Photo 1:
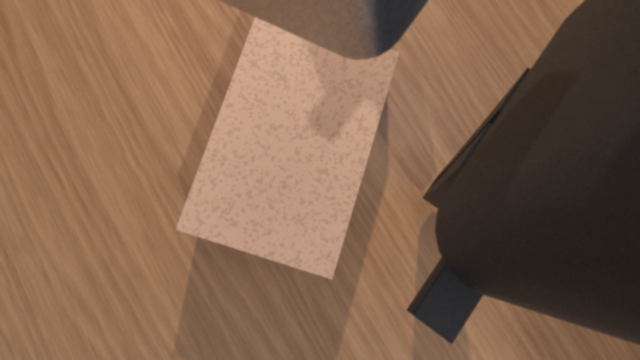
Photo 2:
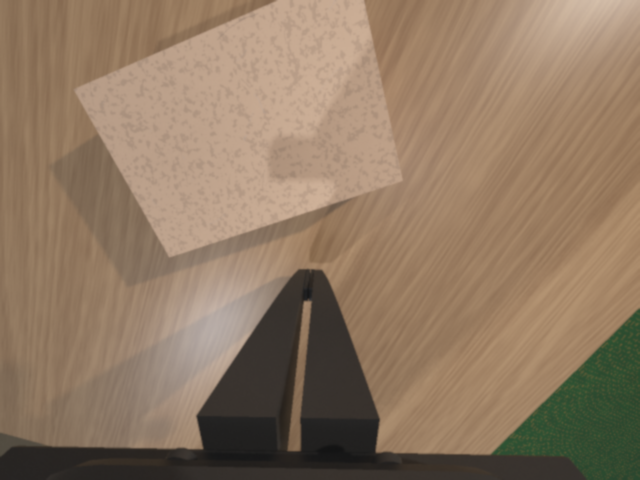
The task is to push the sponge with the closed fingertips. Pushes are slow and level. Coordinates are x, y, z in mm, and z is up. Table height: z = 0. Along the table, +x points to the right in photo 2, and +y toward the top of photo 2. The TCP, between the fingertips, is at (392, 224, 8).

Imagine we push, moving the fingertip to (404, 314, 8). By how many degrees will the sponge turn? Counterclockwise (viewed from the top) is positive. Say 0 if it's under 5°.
40

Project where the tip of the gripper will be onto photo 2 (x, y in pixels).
(334, 87)

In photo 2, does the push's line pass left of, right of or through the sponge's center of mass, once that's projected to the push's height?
Right of it
